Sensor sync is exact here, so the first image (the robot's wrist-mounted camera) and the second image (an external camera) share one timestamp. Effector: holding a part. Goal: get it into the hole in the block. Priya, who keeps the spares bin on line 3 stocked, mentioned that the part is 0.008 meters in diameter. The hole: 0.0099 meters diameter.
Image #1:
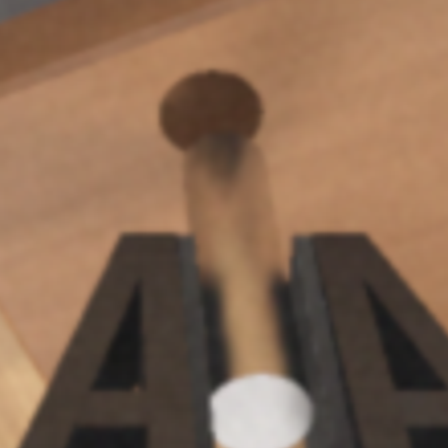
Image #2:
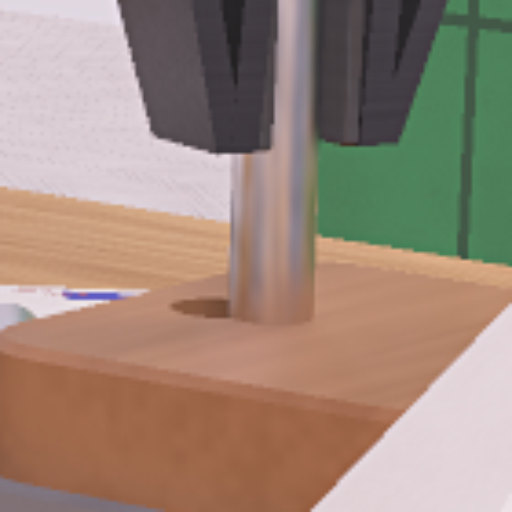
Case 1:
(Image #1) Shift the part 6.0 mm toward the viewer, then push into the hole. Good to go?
Yes. It's already straight, so go ahead.
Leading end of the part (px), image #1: (223,166)
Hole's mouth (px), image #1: (210,114)
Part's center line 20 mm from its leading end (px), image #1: (244,312)
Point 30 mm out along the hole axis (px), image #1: (240,349)
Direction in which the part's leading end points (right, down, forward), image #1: [0.00, -0.42, 0.91]
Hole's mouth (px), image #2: (222,308)
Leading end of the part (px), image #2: (270,316)
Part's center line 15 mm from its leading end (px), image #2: (275,155)
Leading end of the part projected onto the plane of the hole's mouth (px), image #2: (270,319)
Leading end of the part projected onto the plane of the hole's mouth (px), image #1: (223,165)

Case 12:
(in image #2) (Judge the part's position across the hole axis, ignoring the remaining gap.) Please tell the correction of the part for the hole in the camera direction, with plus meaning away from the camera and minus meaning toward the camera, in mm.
+4.0 mm

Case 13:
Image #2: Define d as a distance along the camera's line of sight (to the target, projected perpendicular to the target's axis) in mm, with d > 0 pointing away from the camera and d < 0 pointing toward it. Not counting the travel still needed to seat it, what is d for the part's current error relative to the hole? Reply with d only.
-4.0
